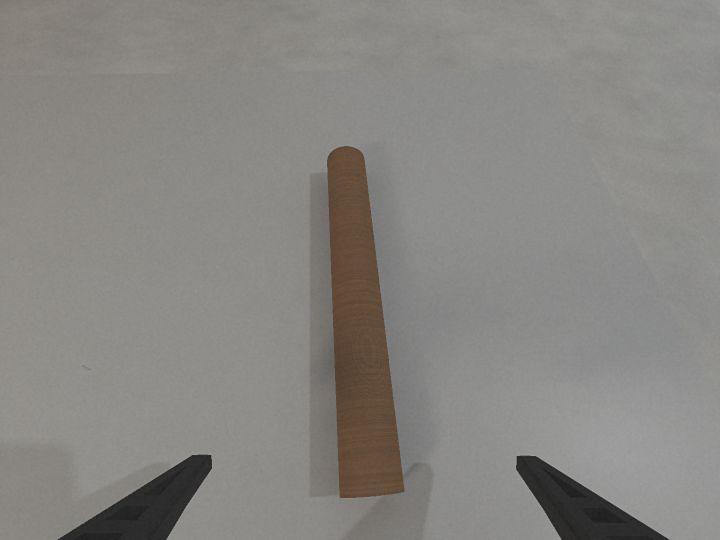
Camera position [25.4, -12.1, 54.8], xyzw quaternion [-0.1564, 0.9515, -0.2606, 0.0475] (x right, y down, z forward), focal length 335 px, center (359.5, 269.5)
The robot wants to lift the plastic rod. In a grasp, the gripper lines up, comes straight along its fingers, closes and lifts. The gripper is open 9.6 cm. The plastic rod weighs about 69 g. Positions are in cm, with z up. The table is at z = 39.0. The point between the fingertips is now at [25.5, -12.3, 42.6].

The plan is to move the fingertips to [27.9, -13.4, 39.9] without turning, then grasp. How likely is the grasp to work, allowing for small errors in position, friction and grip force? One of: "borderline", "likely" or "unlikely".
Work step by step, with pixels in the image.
Open fingertips: [200, 410] and [431, 410]
Their height above the table: 0.9 cm
Way in: clear.
The fingers overlap it by 1.9 cm from their tips.
Width at the pads: 2.3 cm
Once gripped, the pads press on it head-on.
Weight: about 69 g
Center of mass: [355, 283]
The pads can hold that.
Answer: likely

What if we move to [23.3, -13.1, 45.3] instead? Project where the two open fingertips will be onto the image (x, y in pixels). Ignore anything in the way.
[264, 458] and [653, 459]

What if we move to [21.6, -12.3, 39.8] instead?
[332, 501] and [594, 502]
